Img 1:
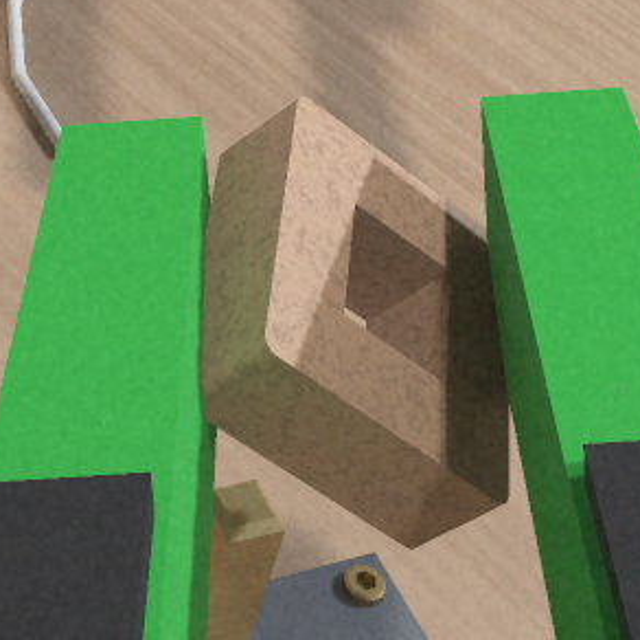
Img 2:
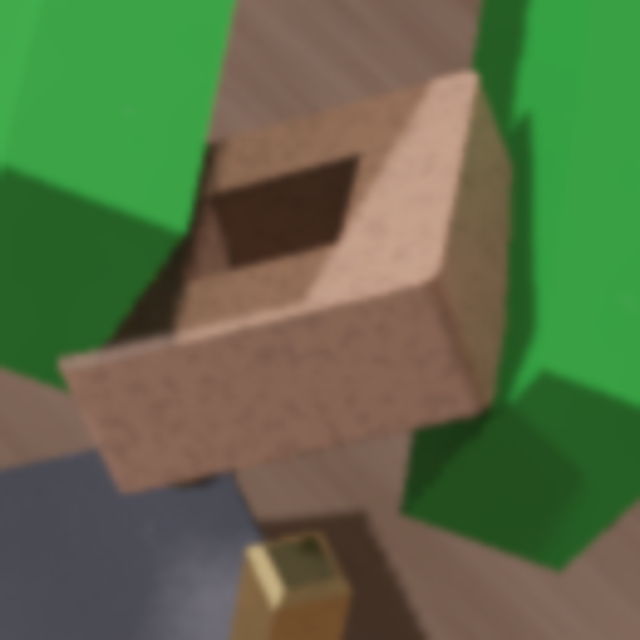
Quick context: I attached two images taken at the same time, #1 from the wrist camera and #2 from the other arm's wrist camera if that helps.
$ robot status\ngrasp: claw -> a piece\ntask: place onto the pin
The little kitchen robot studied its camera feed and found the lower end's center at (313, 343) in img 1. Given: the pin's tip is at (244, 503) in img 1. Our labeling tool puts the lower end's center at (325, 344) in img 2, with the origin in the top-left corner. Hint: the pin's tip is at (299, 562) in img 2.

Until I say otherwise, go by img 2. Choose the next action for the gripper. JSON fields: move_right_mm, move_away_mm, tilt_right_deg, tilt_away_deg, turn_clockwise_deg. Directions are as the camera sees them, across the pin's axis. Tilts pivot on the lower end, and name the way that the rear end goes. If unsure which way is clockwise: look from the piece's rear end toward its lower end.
{"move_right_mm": 1.3, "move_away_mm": -2.1, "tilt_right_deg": 29, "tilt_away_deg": -13, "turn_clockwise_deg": -28}
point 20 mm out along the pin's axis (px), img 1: (291, 356)
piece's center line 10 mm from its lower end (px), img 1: (386, 300)
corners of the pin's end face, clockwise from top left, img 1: (214, 490), (254, 481), (274, 516), (234, 526)
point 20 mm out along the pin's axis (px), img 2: (332, 401)
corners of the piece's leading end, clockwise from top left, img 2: (181, 284), (527, 195), (492, 413), (116, 498)
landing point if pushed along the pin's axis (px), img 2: (287, 539)
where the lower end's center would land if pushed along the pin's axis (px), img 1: (256, 522)
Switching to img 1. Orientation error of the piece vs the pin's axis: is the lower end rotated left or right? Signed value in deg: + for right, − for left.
-31.1
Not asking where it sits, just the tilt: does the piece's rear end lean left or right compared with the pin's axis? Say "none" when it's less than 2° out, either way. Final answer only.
right
